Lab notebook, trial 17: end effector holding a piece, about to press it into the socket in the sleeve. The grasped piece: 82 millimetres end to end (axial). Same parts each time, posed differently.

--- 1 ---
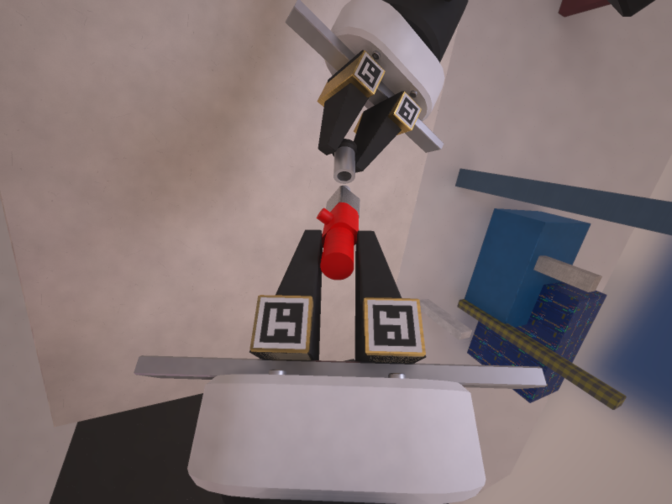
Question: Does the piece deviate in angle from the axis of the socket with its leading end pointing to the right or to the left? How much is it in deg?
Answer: right, 2°

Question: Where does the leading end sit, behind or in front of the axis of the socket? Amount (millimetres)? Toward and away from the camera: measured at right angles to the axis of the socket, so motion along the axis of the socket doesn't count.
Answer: behind, 2 mm
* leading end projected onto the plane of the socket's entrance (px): (344, 178)

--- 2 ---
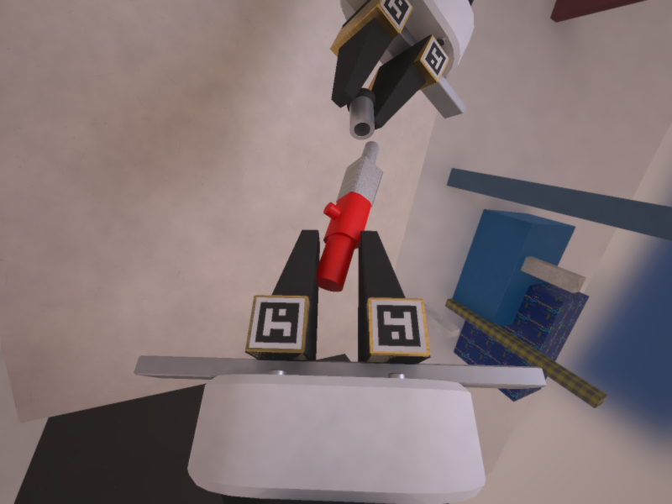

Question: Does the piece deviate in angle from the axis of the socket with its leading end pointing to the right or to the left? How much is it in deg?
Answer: right, 14°

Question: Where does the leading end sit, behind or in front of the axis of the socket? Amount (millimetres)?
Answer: behind, 3 mm
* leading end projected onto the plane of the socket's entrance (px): (371, 133)

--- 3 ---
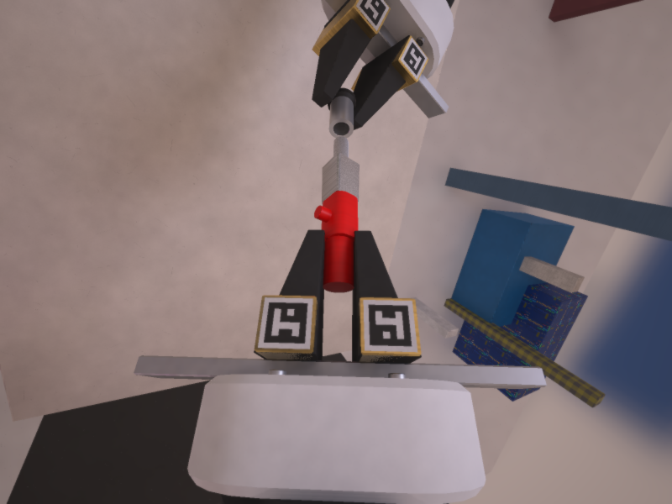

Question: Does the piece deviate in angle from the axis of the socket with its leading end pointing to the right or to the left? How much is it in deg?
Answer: 0°

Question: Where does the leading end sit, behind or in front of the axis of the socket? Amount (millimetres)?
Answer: 0 mm
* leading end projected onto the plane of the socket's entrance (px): (341, 129)

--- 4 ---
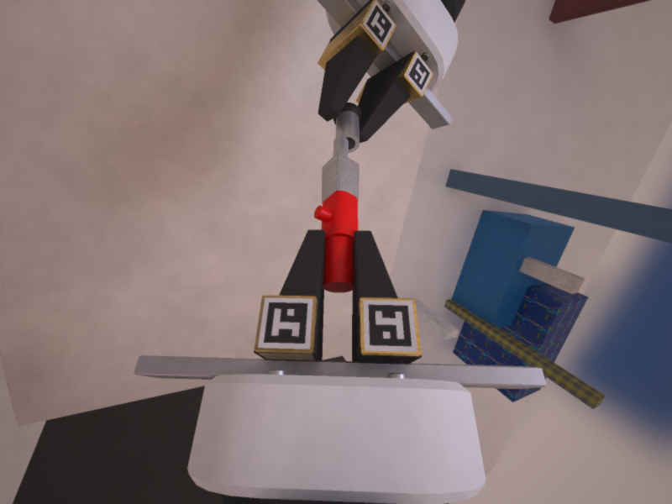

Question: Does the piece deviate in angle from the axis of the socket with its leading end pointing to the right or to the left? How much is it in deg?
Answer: 0°

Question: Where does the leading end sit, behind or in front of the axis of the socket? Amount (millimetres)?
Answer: in front, 5 mm
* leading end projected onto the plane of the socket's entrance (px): (341, 136)

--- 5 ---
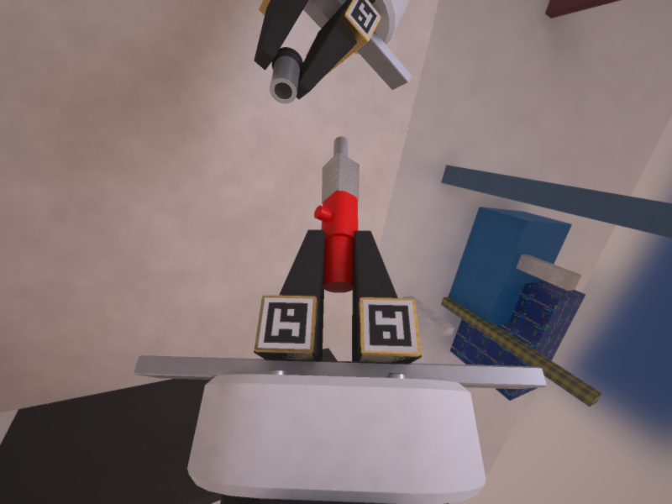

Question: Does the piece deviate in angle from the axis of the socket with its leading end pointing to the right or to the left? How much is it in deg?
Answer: 0°

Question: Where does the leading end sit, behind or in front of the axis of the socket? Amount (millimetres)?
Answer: behind, 14 mm
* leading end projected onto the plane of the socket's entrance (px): (341, 123)

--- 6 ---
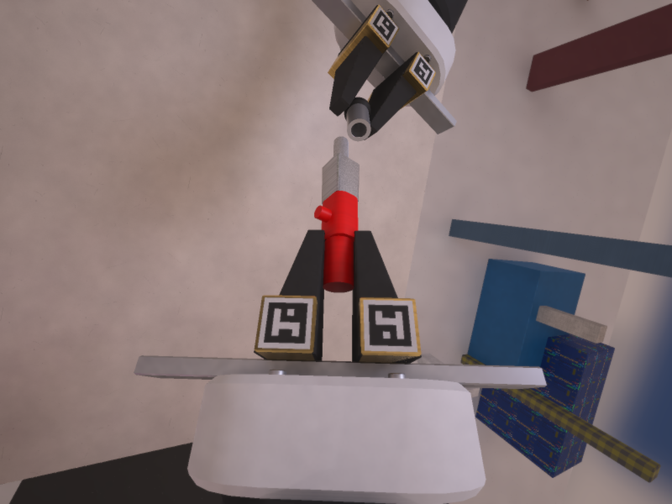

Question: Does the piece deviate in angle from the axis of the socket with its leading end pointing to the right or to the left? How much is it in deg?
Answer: right, 2°

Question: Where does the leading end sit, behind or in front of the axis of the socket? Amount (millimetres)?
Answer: in front, 3 mm
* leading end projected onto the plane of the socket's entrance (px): (341, 127)

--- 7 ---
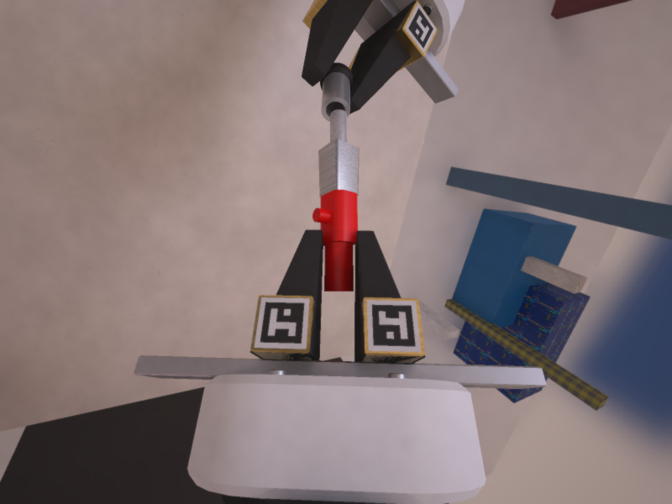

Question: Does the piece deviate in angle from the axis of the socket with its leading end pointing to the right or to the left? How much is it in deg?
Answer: left, 2°

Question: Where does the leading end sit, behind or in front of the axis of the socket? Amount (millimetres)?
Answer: behind, 1 mm
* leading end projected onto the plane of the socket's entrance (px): (338, 112)

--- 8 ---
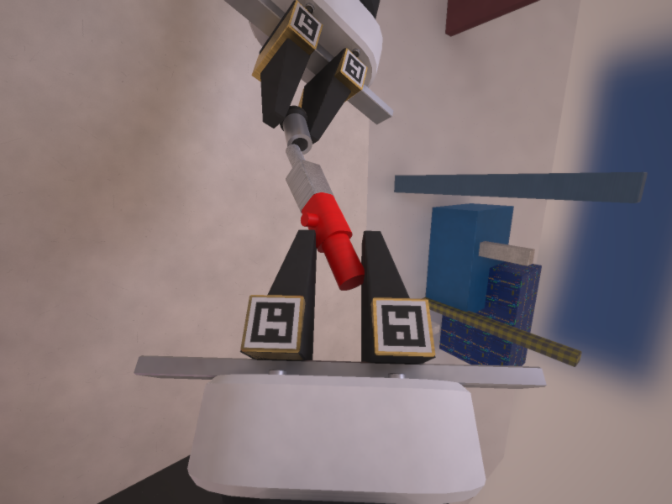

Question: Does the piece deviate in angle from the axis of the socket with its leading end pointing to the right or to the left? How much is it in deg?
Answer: left, 8°
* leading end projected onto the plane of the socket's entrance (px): (291, 146)
